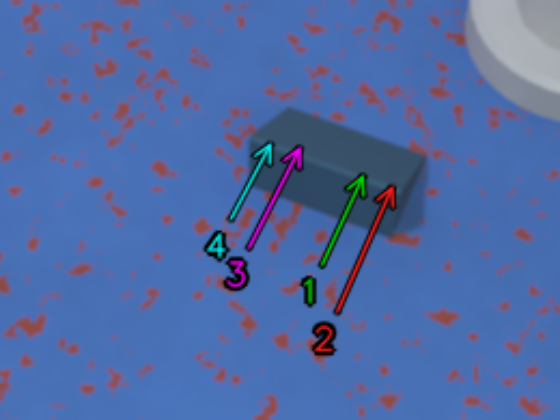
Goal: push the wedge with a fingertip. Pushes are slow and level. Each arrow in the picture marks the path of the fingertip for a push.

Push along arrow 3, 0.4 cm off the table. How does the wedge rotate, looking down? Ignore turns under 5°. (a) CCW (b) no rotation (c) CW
c
